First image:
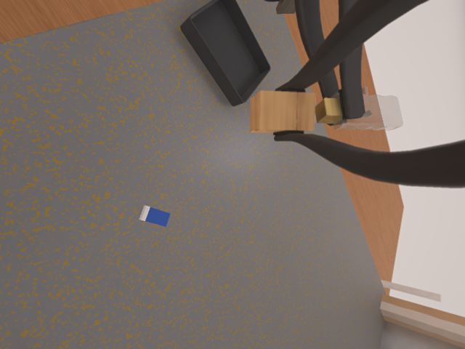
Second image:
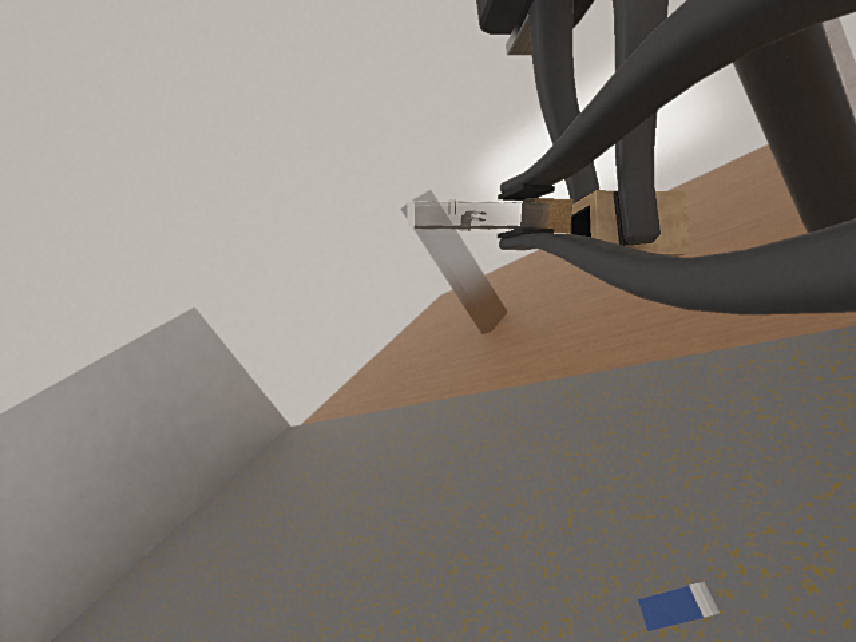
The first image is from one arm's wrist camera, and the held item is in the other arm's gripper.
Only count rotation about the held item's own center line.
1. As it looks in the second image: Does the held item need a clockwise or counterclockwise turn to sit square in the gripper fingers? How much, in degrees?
10° counterclockwise
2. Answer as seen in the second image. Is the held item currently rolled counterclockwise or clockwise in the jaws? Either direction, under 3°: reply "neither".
clockwise
